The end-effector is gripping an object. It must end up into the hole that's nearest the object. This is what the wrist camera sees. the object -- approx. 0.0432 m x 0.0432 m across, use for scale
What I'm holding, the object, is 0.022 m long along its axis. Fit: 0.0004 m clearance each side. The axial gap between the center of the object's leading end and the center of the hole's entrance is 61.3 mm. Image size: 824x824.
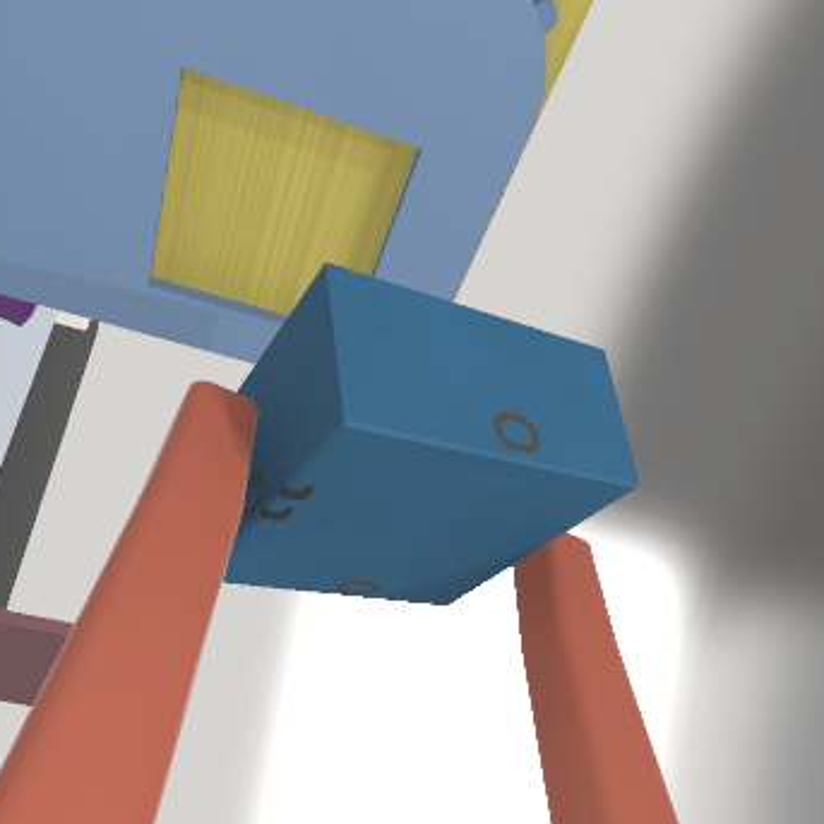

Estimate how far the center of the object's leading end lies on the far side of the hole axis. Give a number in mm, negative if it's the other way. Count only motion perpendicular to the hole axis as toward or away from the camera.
-7
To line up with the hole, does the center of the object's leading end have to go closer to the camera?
no
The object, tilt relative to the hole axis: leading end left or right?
left
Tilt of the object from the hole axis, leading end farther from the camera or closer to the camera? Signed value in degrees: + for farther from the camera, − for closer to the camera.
-17
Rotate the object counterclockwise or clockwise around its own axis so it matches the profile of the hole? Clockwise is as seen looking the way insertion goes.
counterclockwise
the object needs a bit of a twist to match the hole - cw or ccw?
ccw
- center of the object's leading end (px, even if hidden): x=388, y=400
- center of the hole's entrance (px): x=275, y=222
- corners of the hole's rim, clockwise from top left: x=182, y=66, x=421, y=149, x=349, y=343, x=147, y=285
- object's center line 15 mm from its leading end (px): x=401, y=492
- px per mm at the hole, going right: 5.1
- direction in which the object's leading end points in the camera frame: [-0.10, -0.92, 0.38]
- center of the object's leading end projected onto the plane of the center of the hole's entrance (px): x=388, y=198
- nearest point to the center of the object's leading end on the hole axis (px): x=242, y=425
